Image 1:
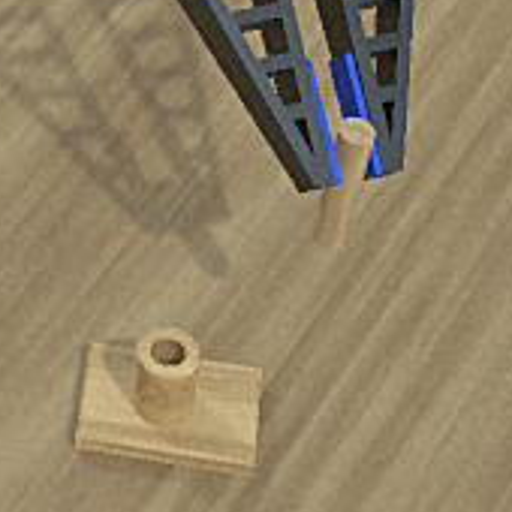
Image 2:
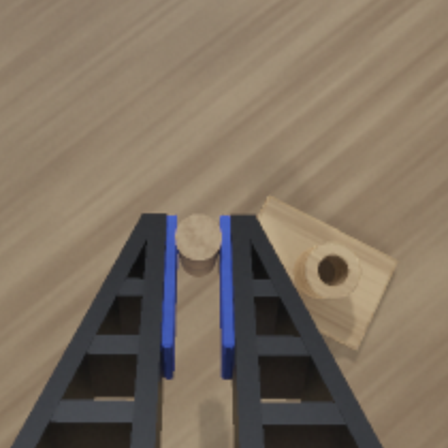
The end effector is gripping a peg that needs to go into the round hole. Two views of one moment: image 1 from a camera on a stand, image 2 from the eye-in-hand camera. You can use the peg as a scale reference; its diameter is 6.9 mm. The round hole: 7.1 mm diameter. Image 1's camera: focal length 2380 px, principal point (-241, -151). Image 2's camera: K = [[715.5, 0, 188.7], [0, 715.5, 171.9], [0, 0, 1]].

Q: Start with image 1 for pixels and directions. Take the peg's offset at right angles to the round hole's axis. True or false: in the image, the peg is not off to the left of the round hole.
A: True

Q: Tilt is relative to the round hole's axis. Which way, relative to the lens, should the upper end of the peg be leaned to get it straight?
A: Away from the lens

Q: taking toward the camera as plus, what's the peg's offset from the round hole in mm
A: -15 mm

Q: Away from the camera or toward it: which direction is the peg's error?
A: Away from the camera.

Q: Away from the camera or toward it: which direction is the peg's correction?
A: Toward the camera.

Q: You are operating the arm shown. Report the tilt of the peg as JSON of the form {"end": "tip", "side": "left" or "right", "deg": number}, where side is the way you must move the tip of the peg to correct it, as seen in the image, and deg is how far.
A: {"end": "tip", "side": "right", "deg": 3}

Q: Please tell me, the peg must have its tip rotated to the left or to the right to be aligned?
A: To the right.

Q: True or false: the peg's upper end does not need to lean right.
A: true
